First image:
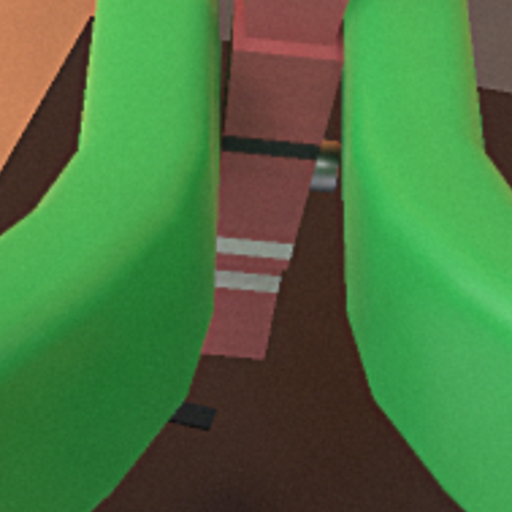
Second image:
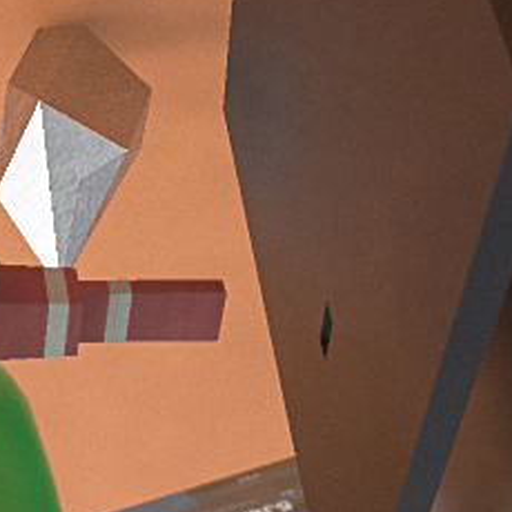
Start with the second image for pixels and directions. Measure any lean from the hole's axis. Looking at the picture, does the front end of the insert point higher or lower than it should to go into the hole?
lower

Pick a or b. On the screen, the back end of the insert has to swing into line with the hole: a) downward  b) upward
a

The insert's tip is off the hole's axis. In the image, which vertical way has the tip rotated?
Down

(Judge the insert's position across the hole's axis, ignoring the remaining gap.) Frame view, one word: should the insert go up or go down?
down

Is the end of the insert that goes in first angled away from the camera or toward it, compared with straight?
away

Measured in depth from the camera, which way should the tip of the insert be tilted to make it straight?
Toward the camera

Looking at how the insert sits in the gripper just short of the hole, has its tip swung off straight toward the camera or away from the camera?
Its tip has swung 6° away from the camera.

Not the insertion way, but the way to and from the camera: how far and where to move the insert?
3.5 mm farther from the camera
